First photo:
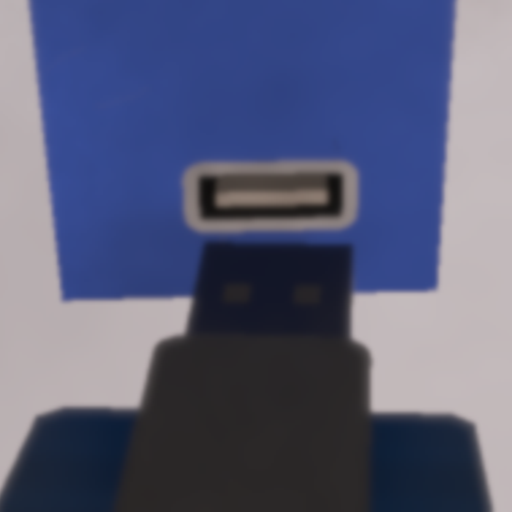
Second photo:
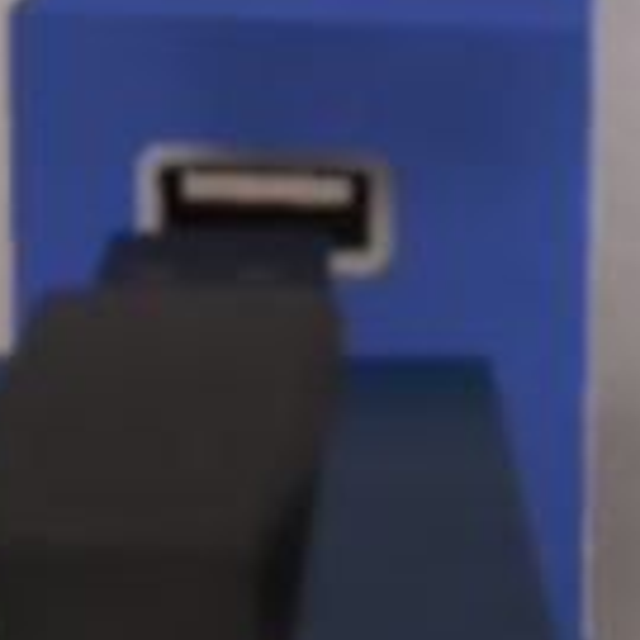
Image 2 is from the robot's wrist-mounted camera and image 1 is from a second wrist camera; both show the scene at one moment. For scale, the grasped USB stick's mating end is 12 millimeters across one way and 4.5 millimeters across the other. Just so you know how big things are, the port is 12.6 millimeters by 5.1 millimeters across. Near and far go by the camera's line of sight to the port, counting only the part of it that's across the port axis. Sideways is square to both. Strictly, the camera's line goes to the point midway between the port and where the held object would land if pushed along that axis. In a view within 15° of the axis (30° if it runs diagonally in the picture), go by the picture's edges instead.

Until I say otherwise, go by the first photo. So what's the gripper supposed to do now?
Tilt the grasped USB stick's tail end 4 degrees to the right, pivoting on its tip. Move the grasped USB stick 0.9 mm to the left. Then slide it straight in.
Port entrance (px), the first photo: (271, 196)
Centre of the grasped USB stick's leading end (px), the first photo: (279, 262)
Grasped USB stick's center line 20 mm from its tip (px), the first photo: (251, 487)
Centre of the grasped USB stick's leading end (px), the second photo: (222, 266)
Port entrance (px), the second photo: (264, 208)
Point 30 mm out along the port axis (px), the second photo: (140, 492)
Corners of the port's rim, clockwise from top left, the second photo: (157, 162), (371, 170), (371, 254), (158, 245)
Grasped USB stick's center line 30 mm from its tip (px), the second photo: (122, 611)
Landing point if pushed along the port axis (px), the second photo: (249, 207)
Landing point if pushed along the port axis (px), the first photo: (281, 196)
